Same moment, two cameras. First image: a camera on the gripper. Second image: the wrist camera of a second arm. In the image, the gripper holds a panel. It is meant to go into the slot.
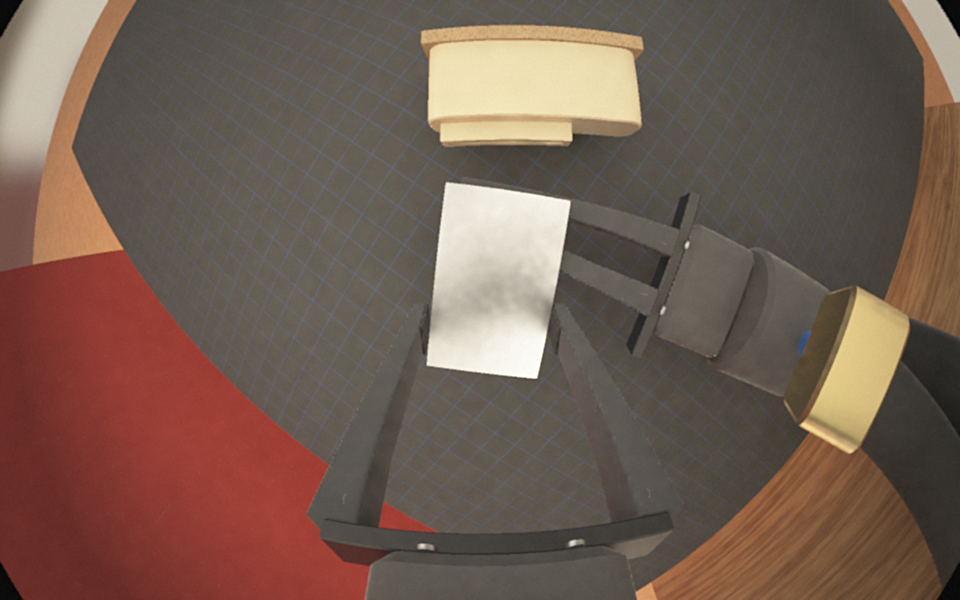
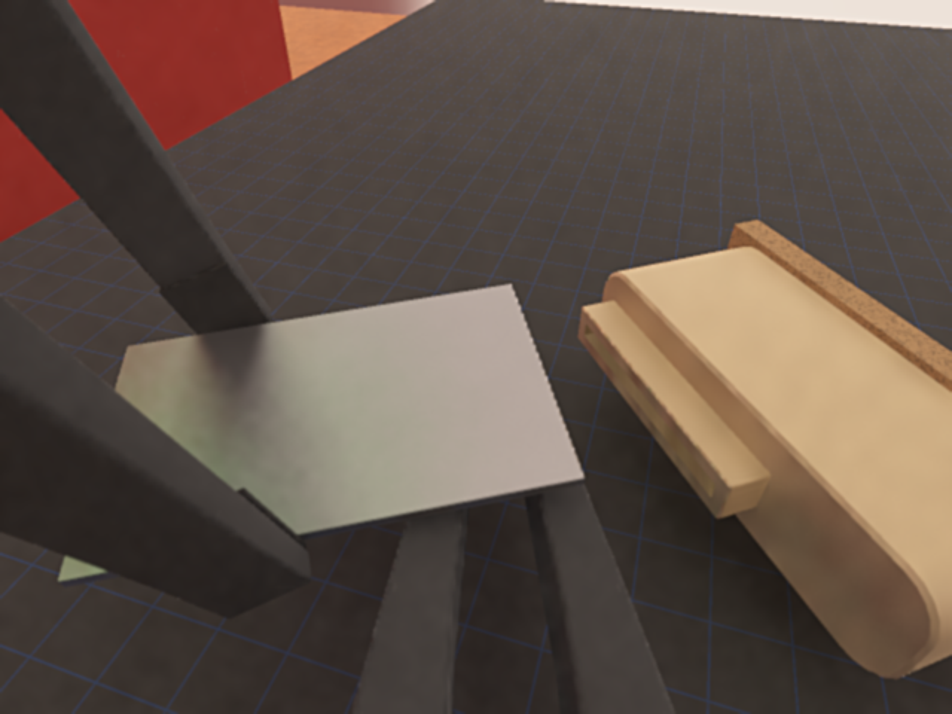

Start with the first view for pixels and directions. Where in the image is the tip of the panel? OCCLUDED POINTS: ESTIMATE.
[509, 190]

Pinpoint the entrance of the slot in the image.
[506, 142]

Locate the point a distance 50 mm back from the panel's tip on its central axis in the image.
[493, 294]

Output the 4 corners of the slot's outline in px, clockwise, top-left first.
[448, 143], [564, 142], [562, 144], [449, 145]

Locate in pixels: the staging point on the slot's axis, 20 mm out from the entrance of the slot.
[507, 179]

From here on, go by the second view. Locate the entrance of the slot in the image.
[640, 399]

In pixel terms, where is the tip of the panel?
[542, 370]

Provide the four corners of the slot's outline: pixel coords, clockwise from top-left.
[585, 323], [715, 485], [711, 497], [584, 335]

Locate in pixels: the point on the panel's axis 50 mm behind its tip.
[309, 411]

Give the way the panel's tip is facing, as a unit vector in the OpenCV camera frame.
[0.98, -0.17, 0.10]

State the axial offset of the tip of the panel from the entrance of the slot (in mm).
28.3 mm

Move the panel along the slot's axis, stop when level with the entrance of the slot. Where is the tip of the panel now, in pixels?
[655, 343]

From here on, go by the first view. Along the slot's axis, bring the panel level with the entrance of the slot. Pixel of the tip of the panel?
[507, 132]

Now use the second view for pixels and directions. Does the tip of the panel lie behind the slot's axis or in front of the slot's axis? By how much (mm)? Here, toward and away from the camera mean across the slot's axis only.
In front, 13.9 mm

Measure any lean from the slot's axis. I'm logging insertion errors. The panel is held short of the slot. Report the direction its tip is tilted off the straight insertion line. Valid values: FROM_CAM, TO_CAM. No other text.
TO_CAM

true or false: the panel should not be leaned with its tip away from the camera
false

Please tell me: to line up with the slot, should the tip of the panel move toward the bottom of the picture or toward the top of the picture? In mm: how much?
Down, 11.9 mm

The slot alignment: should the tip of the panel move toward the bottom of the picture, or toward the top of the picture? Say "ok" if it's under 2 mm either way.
Down

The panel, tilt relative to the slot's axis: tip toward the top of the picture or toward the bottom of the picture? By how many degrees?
Down, 4°

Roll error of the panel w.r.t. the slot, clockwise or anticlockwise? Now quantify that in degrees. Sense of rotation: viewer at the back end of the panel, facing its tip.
Clockwise, 4°

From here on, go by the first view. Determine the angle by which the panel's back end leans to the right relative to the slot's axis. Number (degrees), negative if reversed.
-9

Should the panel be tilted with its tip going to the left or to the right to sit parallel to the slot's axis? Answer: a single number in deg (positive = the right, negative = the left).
-9
